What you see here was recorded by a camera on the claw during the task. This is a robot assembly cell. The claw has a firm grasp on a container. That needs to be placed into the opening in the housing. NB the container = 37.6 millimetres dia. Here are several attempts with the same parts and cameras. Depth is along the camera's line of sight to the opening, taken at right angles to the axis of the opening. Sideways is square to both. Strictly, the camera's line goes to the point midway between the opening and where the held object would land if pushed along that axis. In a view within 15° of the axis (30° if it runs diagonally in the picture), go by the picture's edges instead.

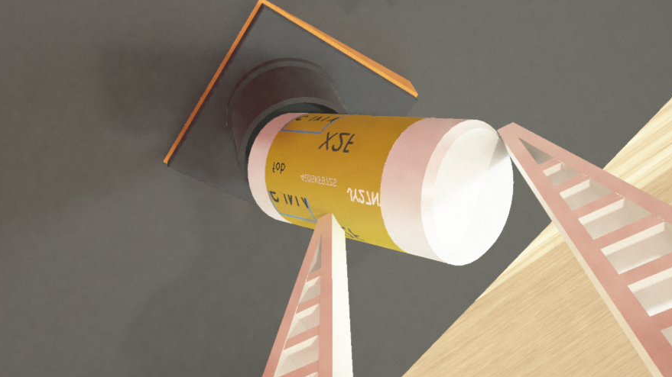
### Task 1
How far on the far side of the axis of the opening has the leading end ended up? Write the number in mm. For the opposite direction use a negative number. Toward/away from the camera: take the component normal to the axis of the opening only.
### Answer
-2.5
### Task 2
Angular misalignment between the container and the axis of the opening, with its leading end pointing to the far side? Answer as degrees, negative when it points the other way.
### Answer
10.4
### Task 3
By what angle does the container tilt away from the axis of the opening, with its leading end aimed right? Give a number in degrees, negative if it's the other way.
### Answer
-33.5
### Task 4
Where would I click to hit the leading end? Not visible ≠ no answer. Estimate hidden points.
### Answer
(289, 167)
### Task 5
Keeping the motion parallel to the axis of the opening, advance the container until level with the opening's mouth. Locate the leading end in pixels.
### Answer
(285, 153)

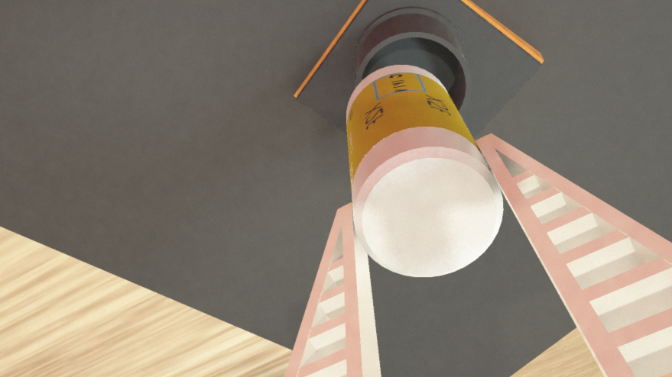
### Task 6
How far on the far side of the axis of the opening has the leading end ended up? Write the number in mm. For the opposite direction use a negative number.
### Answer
1.3
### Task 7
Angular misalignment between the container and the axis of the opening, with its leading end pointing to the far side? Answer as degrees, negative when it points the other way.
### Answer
1.3
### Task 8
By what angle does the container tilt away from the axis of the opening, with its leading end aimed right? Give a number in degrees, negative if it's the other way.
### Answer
-4.7
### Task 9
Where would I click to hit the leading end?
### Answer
(398, 114)
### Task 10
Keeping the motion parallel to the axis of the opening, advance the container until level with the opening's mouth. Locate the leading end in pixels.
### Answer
(397, 94)

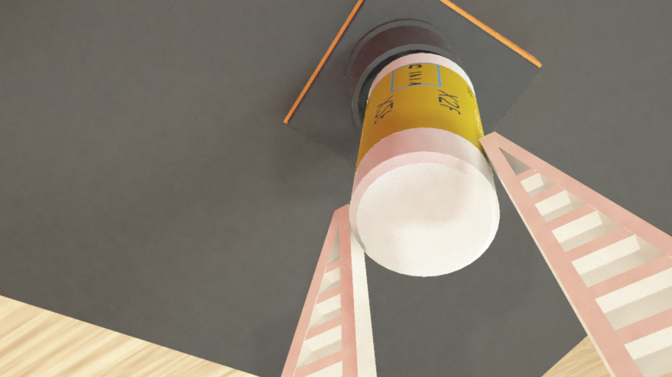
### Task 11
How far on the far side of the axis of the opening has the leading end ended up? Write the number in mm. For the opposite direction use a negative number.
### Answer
-1.6
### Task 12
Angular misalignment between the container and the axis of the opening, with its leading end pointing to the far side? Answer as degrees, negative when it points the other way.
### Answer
-1.0
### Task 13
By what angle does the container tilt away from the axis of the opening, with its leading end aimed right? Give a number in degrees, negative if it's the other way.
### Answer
7.8
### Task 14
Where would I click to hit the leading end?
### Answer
(420, 102)
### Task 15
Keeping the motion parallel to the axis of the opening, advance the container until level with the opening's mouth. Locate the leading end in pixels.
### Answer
(418, 98)

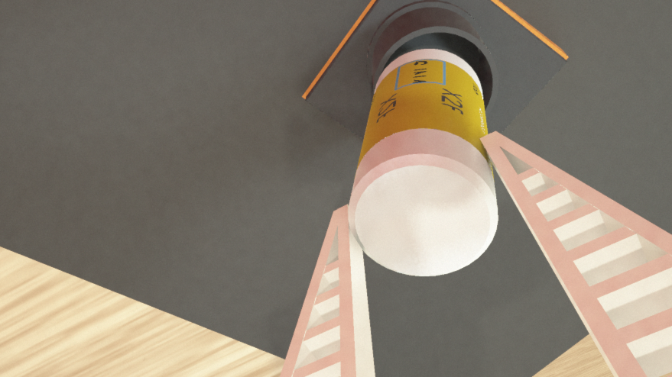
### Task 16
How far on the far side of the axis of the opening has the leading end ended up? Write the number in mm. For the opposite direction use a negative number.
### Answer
0.5
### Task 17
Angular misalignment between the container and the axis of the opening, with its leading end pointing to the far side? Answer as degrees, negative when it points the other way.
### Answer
-1.8
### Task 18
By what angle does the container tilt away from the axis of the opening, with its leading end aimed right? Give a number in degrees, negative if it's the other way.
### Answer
7.0
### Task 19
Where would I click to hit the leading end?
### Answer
(427, 98)
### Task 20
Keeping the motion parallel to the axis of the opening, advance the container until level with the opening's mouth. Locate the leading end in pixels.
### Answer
(426, 93)
